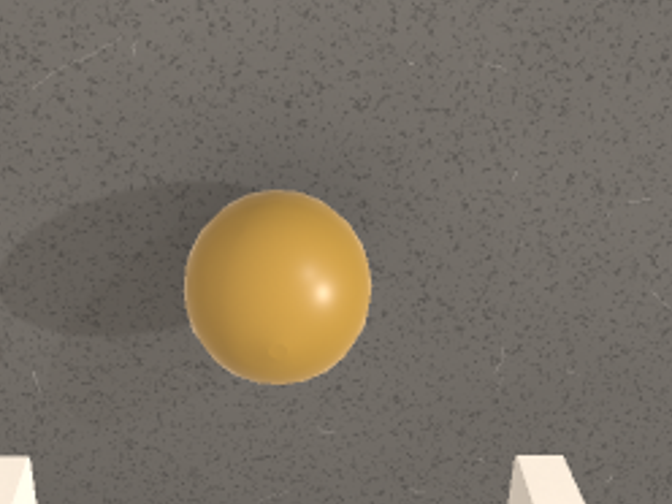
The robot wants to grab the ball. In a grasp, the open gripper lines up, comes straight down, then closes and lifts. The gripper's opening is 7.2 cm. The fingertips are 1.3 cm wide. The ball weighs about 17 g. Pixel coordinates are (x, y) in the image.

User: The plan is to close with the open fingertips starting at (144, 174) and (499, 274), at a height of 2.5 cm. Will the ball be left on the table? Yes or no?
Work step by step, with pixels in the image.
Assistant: Way in: clear.
The fingers overlap it by 0.7 cm from their tips.
They only catch its edge, so the first finger pushes it aside.
Answer: Yes
